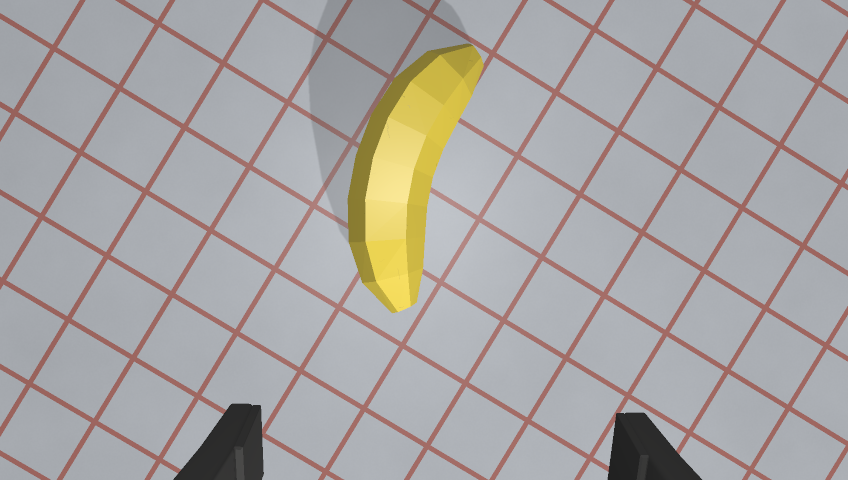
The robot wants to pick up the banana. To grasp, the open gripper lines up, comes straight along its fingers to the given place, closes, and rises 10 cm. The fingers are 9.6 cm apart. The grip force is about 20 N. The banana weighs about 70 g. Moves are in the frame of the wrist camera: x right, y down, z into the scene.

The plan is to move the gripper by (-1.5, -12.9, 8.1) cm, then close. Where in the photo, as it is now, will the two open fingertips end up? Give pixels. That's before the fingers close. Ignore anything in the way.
(277, 52) and (516, 61)

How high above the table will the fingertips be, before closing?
3.5 cm

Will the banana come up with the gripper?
No.

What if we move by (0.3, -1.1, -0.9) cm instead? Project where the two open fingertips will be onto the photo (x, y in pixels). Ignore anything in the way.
(264, 405) and (630, 414)

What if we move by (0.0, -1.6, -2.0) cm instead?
(241, 397) and (635, 406)
